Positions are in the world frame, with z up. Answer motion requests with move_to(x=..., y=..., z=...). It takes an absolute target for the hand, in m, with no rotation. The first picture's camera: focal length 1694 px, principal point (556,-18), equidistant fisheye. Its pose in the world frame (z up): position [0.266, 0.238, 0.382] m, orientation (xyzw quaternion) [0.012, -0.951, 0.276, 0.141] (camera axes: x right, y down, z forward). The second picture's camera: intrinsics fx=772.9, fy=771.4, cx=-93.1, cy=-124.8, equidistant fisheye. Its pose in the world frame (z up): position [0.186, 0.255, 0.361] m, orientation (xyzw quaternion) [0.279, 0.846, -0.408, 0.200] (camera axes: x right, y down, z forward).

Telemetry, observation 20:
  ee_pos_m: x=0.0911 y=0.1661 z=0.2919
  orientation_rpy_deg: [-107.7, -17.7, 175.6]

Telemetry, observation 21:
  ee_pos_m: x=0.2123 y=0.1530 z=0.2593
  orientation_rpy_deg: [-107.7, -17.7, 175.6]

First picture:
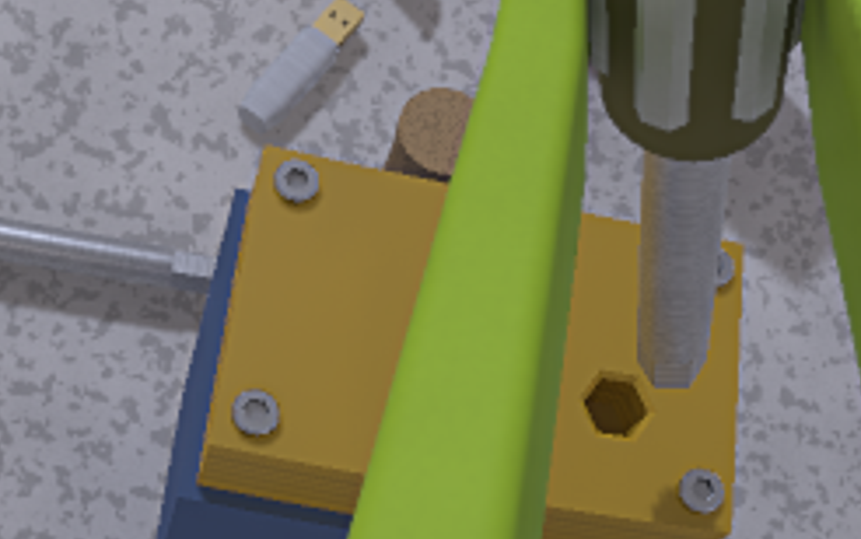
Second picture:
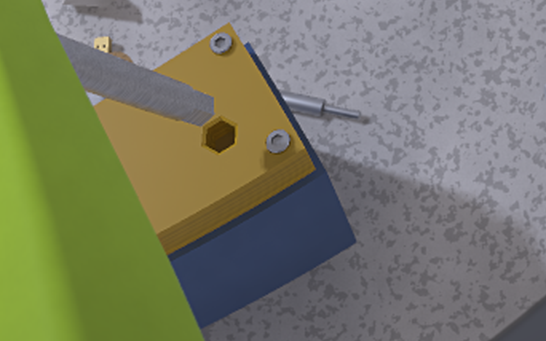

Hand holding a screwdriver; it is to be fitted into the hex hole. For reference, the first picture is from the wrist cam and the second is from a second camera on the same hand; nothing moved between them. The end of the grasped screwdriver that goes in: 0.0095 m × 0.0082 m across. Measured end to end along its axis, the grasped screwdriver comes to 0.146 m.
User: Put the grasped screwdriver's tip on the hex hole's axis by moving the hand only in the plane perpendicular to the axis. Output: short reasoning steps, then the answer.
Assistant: Now at x=0.2123 y=0.1530 z=0.2593
Move by x=0.0005 y=-0.0008 z=0.0000
x: 0.2123 + 0.0005 = 0.2128
y: 0.1530 - 0.0008 = 0.1522
z: 0.2593 + 0.0000 = 0.2593
Answer: move_to(x=0.2128, y=0.1522, z=0.2593)

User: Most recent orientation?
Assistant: [-107.7, -17.7, 175.6]

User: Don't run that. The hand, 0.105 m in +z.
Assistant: move_to(x=0.2123, y=0.1530, z=0.3643)

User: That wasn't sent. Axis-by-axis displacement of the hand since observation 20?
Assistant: x=0.1212 y=-0.0131 z=-0.0326
